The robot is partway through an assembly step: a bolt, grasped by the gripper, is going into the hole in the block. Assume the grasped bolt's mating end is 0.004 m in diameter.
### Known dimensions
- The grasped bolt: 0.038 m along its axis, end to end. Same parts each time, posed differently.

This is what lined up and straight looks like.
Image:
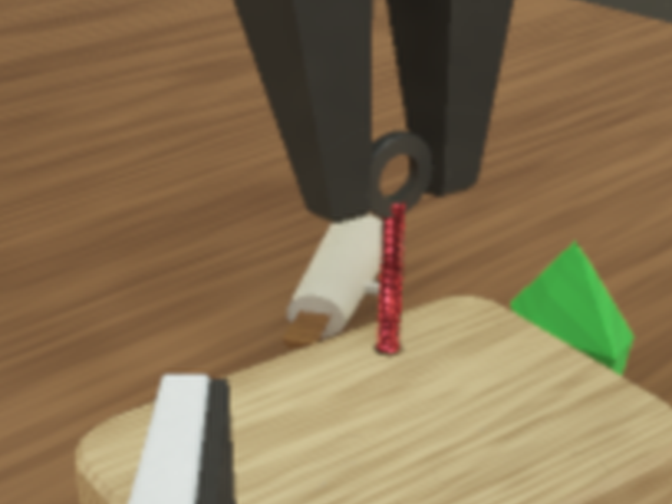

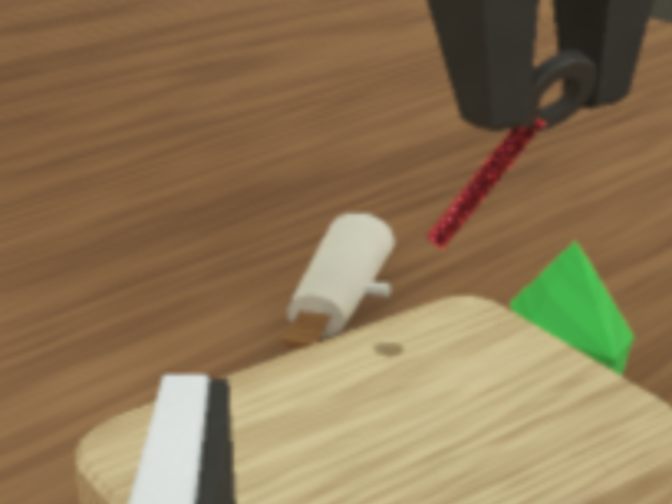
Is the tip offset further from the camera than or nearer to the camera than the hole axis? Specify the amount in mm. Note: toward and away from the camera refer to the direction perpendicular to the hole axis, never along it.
5.1 mm further
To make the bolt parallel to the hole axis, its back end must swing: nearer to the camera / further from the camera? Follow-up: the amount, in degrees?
0°
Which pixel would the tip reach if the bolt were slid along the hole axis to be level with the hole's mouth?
(430, 334)

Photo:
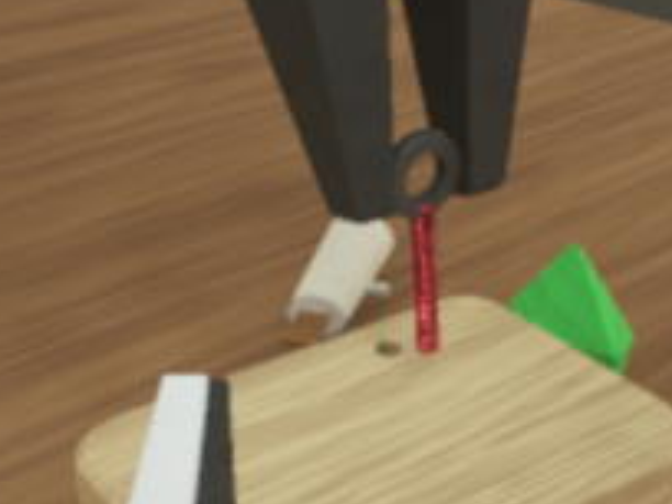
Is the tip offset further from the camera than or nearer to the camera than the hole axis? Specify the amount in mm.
4.7 mm nearer
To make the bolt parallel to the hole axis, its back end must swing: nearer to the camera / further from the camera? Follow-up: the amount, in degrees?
3° further
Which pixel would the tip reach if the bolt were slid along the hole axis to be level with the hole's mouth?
(427, 365)

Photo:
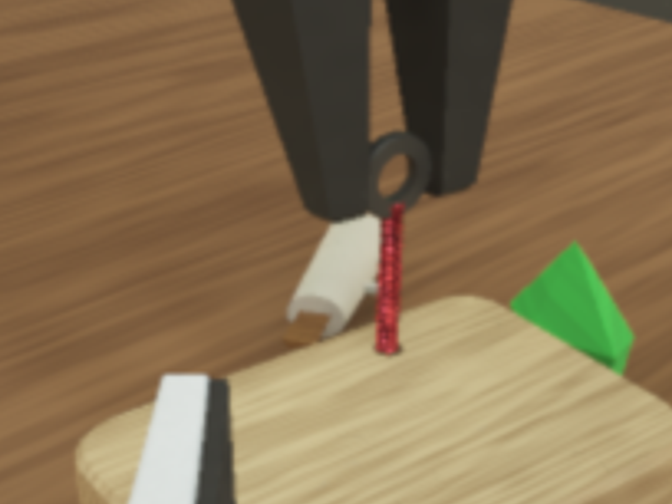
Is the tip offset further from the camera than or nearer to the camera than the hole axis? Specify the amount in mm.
0.2 mm nearer
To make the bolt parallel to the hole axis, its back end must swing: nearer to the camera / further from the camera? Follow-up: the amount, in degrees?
0°
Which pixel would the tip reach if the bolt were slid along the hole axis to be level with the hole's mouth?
(386, 348)

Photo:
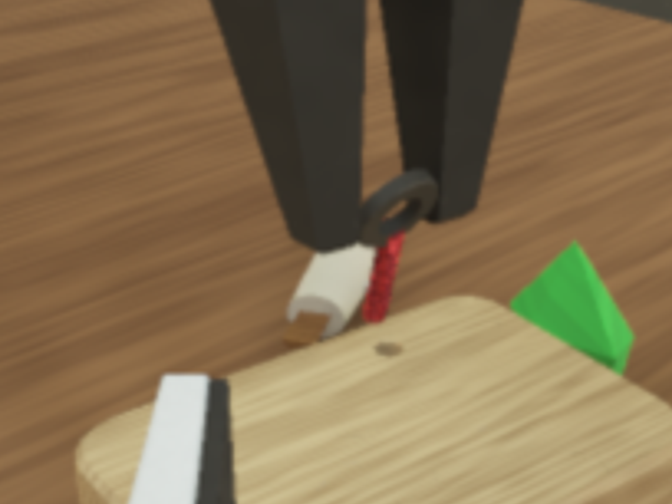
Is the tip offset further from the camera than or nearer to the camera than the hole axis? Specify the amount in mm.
1.9 mm nearer
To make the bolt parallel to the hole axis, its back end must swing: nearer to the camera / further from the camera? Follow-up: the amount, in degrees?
32° further
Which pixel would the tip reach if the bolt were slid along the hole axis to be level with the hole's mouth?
(373, 353)

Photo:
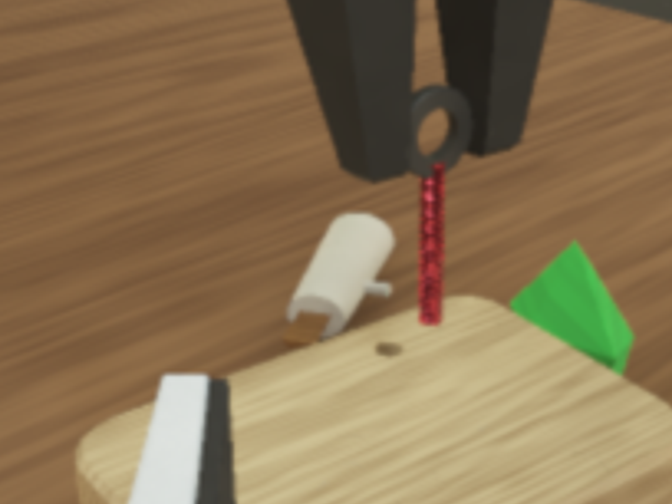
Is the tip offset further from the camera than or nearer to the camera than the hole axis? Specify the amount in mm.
7.6 mm nearer
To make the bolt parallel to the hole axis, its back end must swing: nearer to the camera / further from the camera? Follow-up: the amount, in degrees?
2° nearer
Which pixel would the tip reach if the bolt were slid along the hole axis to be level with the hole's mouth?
(427, 375)

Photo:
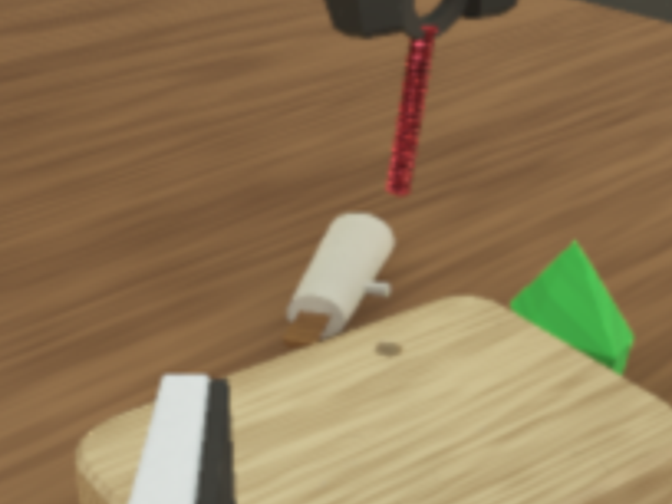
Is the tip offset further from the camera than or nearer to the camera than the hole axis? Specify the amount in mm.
0.9 mm nearer
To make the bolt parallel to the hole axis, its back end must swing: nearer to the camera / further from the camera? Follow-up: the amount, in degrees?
1° nearer
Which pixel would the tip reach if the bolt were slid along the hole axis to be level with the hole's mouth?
(391, 351)

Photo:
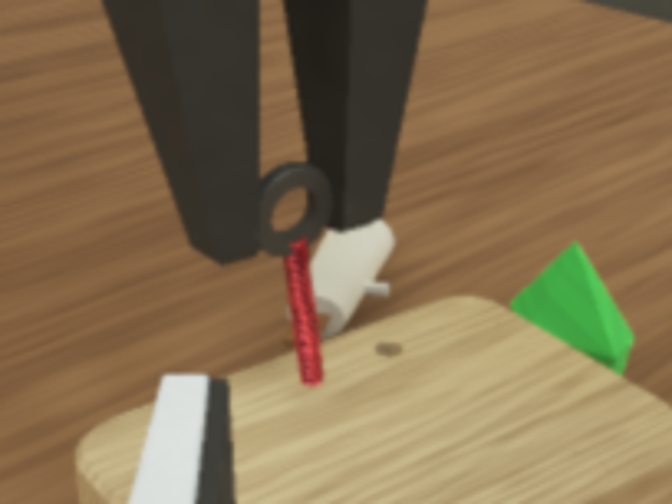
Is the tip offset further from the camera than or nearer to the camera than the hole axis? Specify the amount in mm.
15.0 mm nearer
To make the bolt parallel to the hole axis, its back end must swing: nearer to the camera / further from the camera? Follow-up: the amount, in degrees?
8° further
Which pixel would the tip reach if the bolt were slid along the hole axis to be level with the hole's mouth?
(312, 397)
